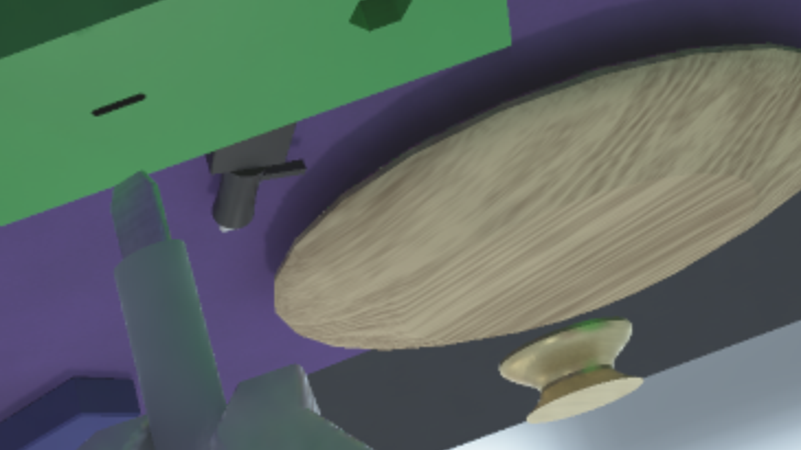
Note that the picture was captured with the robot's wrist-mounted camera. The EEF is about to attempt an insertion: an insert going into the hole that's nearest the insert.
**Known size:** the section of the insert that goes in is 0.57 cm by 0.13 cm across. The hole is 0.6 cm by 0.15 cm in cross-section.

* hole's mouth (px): x=118, y=104
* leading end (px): x=129, y=179
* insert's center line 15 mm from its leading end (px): x=165, y=324
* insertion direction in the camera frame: [-0.29, -0.90, 0.32]
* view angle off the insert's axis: 62 degrees
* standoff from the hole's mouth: 11.6 mm
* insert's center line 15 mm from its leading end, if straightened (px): x=165, y=324
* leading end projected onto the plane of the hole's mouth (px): x=104, y=76

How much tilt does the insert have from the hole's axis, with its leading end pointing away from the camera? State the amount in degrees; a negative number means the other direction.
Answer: 0

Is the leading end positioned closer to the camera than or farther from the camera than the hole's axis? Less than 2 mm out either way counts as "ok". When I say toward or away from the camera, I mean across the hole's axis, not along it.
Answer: closer

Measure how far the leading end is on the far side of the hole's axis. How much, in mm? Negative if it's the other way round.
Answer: -5.7

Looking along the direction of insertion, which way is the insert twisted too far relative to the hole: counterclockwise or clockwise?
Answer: counterclockwise

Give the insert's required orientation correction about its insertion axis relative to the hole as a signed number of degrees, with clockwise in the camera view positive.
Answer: 23°
